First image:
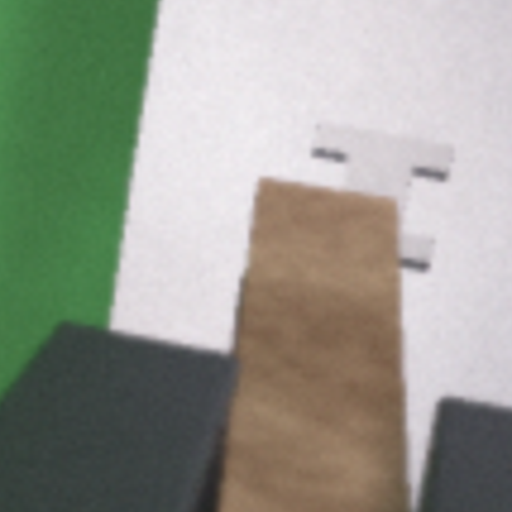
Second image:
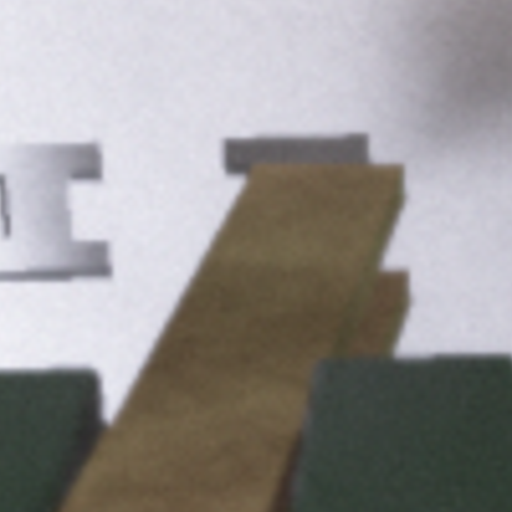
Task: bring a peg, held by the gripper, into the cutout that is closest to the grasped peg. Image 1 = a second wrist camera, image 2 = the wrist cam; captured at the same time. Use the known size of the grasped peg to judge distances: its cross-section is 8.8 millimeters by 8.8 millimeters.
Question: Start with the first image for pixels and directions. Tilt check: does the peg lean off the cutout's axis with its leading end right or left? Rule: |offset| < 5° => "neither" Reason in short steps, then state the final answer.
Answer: Leading end at (316, 251)
30 mm back along its center line: (307, 457)
If it were straight, that would be at (275, 451)
The difference has a component of 32.6 px right
At about 19.41 px/mm, that's 32.6 / 19.41 = 1.7 mm
Its tail end leans asin(1.7 / 30) = 3° that way, so its leading end points left
Answer: neither
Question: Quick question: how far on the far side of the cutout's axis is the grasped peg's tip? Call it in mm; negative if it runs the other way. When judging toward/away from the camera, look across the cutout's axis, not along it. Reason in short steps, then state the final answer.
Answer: The first image: leading end at (316, 251), cutout at (373, 197)
The second image: leading end at (333, 234), cutout at (299, 205)
Let g be the gap along the axis, d the offset away from the first image's camera, and s the offset to the right in the first image
s ≈ -3.0 mm
In the first image it looks 3.8 mm out along the axis: 0.33 g + 0.95 d + 0.03 s = 3.8
In the second image it looks 1.0 mm out along the axis: 0.34 g - 0.88 d + 0.33 s = 1.0
Solving: g = 8.7 mm, d = 1.1 mm
Answer: 1.1
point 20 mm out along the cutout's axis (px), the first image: (356, 308)
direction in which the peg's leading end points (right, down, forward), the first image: [-0.11, -0.41, 0.91]
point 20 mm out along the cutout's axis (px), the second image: (261, 325)
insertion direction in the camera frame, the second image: [0.01, -0.39, 0.92]
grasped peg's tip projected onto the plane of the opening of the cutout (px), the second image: (346, 186)
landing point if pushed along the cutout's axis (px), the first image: (325, 205)
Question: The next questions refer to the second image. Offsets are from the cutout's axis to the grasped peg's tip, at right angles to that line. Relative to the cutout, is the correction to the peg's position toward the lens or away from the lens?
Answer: Away from the lens
